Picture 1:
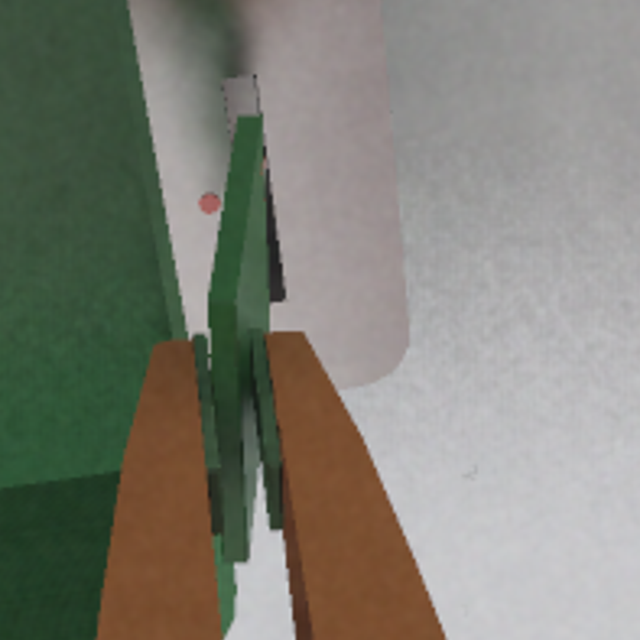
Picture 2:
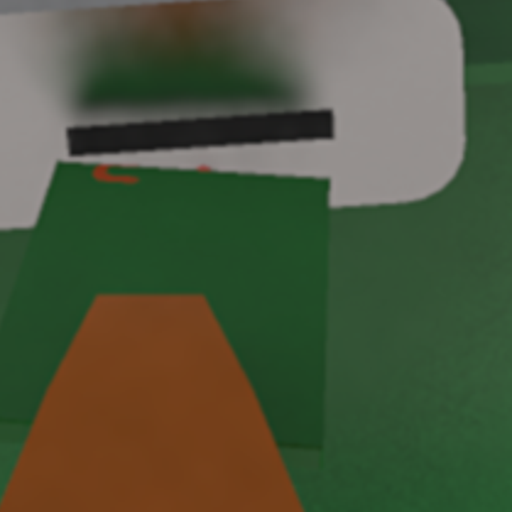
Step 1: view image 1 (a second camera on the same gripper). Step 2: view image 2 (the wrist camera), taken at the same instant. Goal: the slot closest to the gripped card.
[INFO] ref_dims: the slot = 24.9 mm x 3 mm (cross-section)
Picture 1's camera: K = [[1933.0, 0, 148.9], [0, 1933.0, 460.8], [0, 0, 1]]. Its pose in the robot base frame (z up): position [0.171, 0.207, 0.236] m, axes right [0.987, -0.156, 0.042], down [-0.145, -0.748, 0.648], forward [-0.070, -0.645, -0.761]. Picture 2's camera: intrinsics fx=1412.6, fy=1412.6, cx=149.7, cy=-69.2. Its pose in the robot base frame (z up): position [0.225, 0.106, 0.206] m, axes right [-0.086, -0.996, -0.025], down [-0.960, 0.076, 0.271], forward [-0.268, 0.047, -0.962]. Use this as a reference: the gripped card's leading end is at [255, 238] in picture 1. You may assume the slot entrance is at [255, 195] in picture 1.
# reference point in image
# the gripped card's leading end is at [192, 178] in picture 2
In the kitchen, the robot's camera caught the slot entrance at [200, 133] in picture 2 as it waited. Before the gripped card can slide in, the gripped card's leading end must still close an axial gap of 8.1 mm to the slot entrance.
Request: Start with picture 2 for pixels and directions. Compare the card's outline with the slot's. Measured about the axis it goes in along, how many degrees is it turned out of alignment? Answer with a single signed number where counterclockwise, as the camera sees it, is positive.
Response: -4.9 degrees

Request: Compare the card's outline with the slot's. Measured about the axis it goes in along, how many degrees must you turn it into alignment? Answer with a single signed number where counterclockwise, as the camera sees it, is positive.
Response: +4.9 degrees

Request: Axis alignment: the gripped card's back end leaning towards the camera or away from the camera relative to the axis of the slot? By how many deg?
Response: away, 8.0°

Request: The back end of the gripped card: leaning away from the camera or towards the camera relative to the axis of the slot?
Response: away

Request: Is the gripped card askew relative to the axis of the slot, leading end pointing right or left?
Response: right

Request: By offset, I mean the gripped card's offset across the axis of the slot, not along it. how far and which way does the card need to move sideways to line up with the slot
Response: 1 mm right

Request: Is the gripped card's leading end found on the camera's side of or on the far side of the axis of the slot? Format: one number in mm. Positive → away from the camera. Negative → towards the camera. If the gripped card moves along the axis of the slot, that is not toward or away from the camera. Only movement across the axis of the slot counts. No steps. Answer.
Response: 1

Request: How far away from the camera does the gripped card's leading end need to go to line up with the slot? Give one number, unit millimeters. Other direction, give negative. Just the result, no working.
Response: -1

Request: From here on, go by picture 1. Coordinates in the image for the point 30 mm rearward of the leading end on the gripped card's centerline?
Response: [230, 424]

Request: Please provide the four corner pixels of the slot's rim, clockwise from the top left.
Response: [221, 79], [255, 74], [286, 300], [255, 305]

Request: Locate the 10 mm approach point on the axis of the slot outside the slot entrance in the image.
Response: [265, 256]

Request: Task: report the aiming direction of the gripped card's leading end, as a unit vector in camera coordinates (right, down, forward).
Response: [0.11, -0.57, 0.81]

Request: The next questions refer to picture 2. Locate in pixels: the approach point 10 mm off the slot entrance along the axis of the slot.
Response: [201, 180]

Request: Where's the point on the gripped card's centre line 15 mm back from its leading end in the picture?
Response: [172, 285]

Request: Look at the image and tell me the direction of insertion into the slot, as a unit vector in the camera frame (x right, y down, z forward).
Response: [0.02, -0.27, 0.96]

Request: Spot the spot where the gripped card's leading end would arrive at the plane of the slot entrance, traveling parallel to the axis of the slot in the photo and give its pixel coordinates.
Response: [191, 139]

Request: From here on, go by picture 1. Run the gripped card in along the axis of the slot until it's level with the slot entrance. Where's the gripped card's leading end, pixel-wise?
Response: [247, 188]
